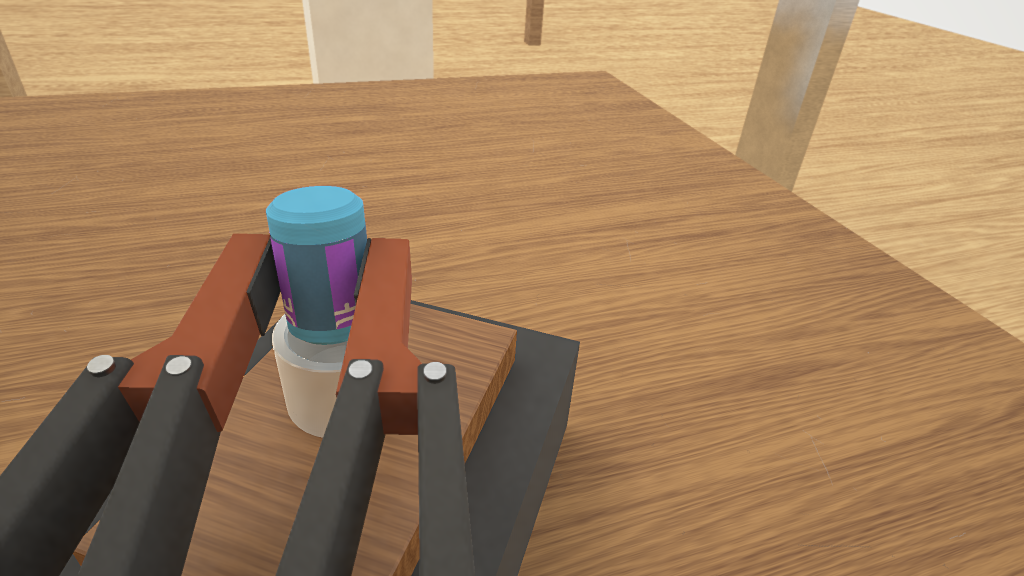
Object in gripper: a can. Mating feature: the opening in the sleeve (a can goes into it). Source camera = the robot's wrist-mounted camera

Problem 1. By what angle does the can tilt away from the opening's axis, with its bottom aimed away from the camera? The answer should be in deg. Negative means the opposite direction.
-7.4
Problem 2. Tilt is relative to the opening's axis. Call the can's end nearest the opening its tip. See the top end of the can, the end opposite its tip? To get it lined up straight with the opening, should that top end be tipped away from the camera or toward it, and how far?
Toward the camera, 7.4 degrees.
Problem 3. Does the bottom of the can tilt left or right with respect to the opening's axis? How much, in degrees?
right, 0.2 degrees
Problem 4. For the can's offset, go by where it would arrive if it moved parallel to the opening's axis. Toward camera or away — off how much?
4.4 mm toward the camera.
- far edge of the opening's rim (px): (334, 300)
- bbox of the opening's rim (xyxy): [287, 299, 387, 361]
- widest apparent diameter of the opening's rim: 101 px
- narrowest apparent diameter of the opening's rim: 60 px
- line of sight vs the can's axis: 59.4 degrees
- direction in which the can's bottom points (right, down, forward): [-0.01, 0.88, 0.47]
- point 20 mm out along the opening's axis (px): (330, 271)
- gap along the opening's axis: 4.8 mm
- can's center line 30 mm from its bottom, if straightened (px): (319, 233)
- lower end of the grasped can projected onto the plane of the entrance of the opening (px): (334, 338)
